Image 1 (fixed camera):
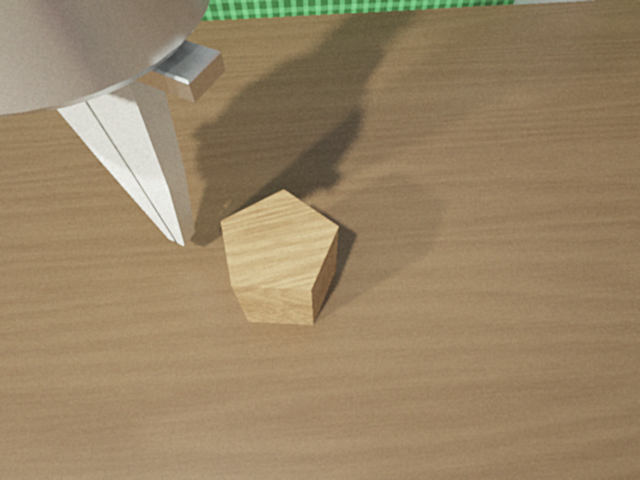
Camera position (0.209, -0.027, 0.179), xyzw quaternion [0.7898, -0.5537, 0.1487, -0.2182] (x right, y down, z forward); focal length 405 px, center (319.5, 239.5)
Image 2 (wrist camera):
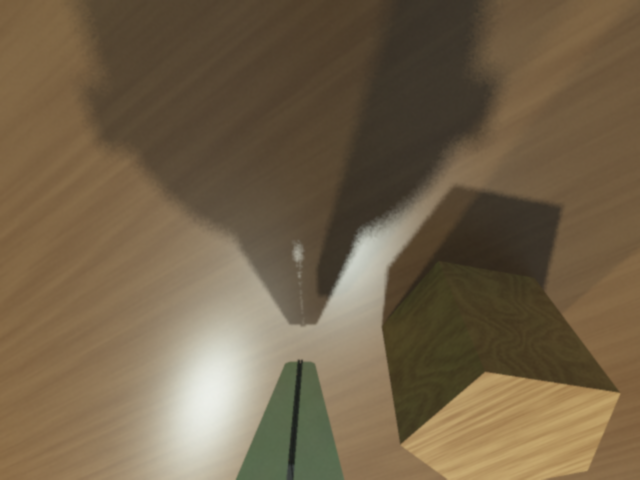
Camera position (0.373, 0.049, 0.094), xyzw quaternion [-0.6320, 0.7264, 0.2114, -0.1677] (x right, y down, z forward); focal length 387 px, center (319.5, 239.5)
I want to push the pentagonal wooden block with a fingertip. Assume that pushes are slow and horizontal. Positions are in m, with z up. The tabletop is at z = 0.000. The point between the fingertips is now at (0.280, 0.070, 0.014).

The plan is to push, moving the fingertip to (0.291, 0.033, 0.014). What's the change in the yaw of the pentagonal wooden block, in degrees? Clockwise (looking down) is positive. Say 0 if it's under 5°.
18
